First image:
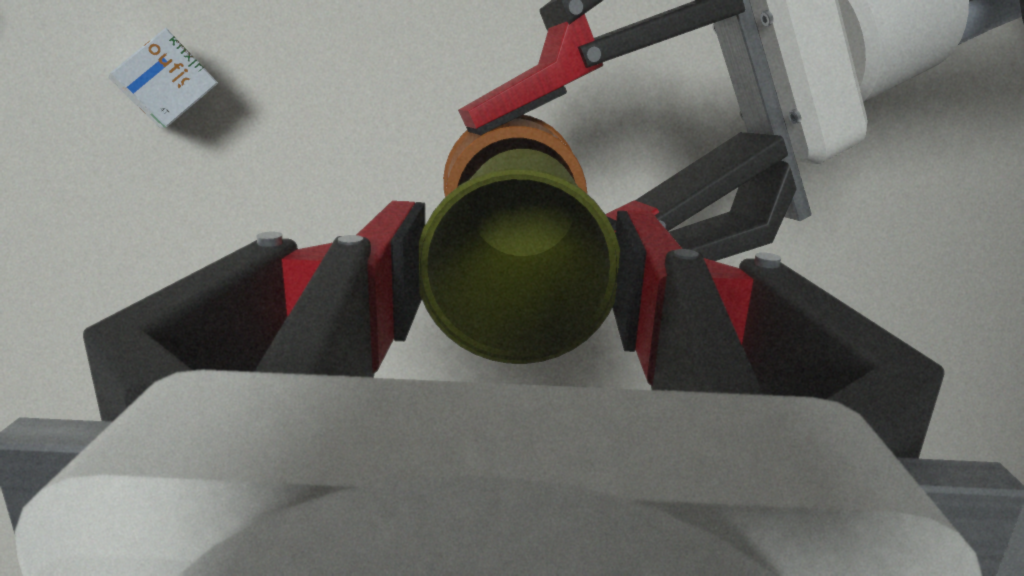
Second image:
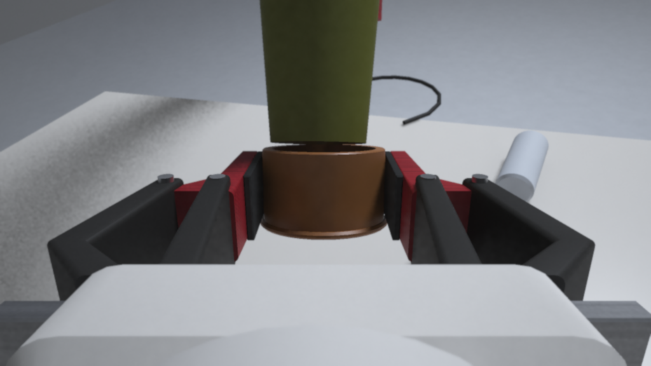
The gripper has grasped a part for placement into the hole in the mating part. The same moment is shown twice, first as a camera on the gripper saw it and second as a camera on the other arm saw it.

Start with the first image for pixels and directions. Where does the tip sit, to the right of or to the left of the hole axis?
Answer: Right
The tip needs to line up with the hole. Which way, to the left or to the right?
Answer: Left
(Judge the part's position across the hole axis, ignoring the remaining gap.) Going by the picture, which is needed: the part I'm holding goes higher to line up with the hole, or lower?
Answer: higher
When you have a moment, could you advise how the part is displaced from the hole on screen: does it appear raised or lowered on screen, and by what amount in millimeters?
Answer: Lowered, 1.5 mm
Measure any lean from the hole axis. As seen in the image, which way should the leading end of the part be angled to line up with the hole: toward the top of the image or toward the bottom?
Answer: bottom
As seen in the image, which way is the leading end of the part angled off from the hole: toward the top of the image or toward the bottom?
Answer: top
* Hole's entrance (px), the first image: x=517, y=199
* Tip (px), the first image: x=522, y=205
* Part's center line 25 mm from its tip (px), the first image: x=521, y=226
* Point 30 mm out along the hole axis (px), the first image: x=524, y=221
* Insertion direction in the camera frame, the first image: [-0.07, -0.34, 0.94]
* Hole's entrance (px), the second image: x=323, y=148
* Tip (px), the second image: x=318, y=143
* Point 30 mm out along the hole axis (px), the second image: x=323, y=66
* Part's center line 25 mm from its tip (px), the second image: x=319, y=75
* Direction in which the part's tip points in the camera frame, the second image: [-0.01, 1.00, 0.06]
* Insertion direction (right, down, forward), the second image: [0.00, 0.99, 0.17]
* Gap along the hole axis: 1.9 mm
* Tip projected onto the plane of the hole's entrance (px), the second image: x=318, y=148
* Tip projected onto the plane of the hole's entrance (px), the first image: x=522, y=203
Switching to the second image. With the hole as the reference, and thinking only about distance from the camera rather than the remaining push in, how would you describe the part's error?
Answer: Closer to the camera than the target
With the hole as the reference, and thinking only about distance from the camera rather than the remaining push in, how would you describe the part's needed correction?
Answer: Further from the camera
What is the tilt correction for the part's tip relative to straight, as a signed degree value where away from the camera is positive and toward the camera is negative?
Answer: +6°
